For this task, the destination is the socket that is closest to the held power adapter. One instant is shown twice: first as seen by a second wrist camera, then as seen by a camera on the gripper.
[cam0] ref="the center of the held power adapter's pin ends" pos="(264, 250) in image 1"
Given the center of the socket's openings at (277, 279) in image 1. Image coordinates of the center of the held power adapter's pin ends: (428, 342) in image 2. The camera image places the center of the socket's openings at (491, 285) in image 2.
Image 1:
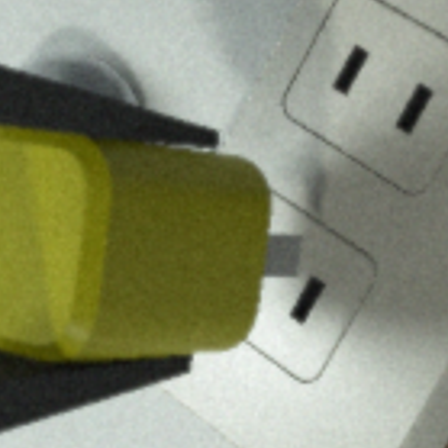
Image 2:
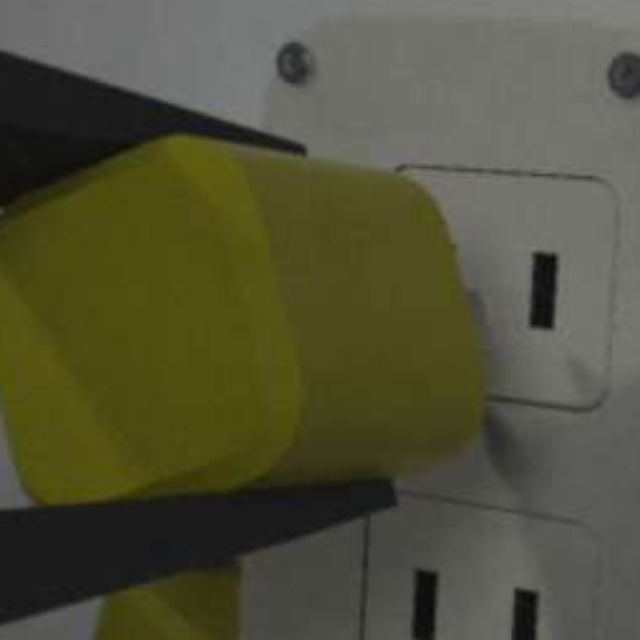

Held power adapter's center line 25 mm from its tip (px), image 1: (155, 245)
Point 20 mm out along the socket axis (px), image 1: (214, 279)
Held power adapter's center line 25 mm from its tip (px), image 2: (296, 339)
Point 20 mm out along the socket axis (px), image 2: (375, 291)
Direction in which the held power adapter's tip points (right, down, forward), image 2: [0.40, 0.01, 0.91]
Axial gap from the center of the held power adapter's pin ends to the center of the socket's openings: 10 mm
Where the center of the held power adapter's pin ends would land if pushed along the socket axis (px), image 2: (486, 337)
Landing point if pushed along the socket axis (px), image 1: (294, 251)

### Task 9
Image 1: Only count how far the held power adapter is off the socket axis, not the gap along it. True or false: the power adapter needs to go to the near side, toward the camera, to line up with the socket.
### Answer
False

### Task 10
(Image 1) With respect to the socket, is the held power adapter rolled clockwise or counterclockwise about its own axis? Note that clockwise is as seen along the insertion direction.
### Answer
Counterclockwise

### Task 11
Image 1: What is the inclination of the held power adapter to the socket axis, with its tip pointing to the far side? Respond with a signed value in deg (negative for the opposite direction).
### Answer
-9

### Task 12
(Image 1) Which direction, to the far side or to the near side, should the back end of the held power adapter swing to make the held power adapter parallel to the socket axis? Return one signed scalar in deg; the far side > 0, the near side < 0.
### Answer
-9

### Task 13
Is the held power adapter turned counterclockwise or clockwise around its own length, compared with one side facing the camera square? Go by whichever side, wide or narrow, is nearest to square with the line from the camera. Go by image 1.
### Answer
Clockwise
